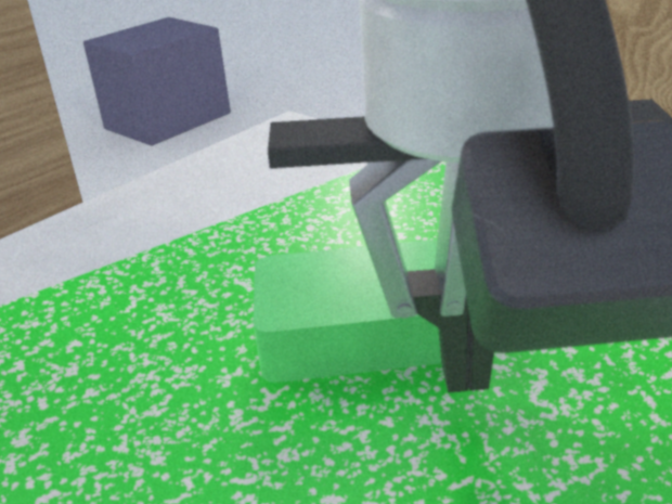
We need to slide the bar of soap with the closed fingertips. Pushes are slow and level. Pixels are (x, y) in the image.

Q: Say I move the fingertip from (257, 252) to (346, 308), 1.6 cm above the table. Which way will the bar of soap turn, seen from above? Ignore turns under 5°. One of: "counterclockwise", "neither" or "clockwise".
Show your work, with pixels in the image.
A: In the image, it goes mostly right.
The center of mass is at (359, 306). Projected to the push's height, it's at (359, 296).
The push's line passes below the center of mass.
Pushing right, below the center of mass, turns it counterclockwise.
Answer: counterclockwise
